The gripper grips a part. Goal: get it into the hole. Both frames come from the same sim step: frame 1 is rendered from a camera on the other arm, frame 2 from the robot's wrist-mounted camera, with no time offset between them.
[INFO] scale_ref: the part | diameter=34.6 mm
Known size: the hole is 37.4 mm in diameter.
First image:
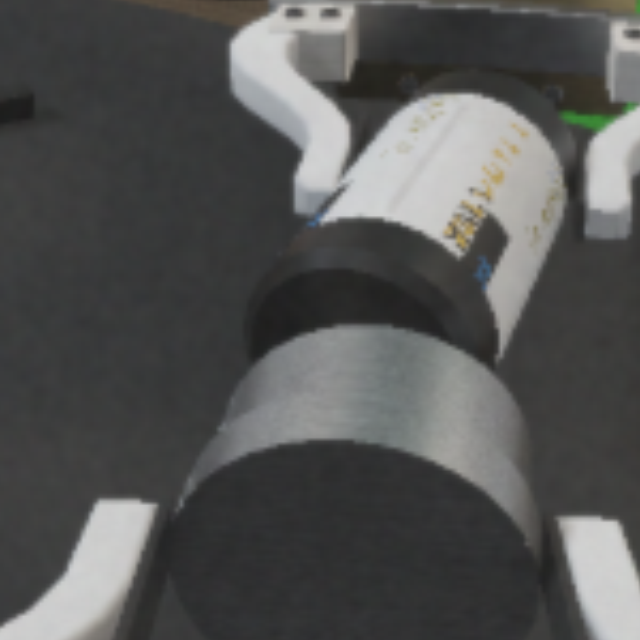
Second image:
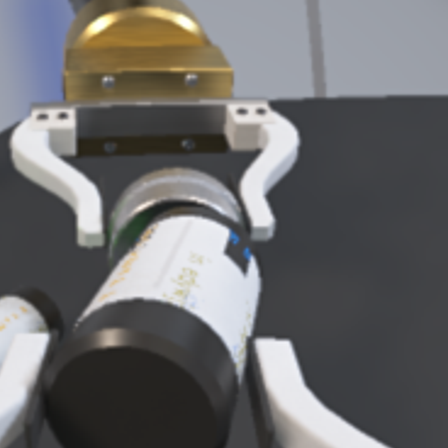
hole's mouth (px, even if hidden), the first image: x=377, y=453
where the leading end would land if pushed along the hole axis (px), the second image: x=195, y=249
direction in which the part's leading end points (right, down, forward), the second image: [0.26, -0.43, 0.87]
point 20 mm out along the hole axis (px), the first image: x=394, y=364
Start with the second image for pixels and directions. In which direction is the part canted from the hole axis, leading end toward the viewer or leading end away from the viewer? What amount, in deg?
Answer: 2 degrees away
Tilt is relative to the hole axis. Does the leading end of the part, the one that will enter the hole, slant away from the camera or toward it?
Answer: away
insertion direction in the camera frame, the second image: [0.05, -0.45, 0.89]
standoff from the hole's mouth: 12.2 mm
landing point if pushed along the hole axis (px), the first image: x=341, y=422
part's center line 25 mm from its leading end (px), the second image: x=180, y=307
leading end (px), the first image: x=354, y=367
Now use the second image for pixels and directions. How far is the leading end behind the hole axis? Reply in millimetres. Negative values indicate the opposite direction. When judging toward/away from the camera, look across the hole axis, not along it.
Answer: -4.0
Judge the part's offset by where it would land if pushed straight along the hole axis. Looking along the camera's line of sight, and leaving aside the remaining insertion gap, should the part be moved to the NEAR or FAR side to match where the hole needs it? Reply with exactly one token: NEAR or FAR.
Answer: FAR
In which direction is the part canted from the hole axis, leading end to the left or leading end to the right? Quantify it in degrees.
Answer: 12 degrees right
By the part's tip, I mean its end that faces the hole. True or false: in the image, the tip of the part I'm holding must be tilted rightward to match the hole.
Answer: False
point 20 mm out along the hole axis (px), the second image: x=180, y=294
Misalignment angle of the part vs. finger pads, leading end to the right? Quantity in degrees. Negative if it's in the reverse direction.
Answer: 12
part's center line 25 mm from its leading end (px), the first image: x=410, y=276
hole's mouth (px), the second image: x=178, y=263
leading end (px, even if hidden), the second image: x=197, y=266
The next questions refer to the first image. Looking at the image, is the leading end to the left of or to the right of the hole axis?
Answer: left
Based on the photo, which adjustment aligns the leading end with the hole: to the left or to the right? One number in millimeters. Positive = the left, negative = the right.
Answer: -5.2
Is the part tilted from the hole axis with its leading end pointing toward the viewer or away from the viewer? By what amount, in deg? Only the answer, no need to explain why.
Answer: 2 degrees away
